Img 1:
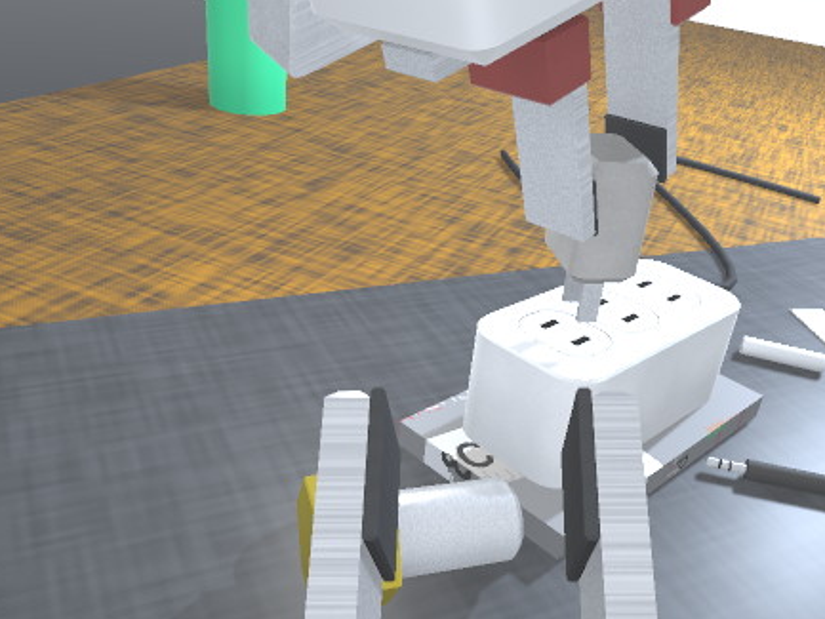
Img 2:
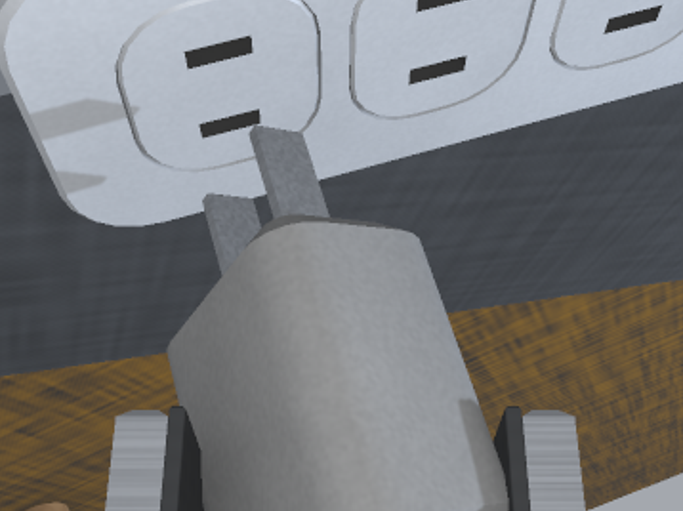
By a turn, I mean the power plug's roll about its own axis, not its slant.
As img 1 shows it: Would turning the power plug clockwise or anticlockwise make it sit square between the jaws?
anticlockwise
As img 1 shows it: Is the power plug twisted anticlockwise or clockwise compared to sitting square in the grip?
clockwise
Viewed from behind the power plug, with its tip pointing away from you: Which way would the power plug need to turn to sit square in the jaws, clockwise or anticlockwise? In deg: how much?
anticlockwise, 32°
